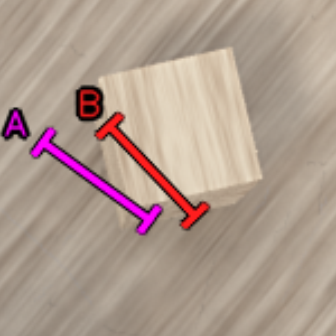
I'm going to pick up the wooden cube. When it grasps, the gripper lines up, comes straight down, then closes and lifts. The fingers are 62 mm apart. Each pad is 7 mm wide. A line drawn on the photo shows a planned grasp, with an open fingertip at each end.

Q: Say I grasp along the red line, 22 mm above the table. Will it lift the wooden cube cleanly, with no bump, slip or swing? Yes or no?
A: No
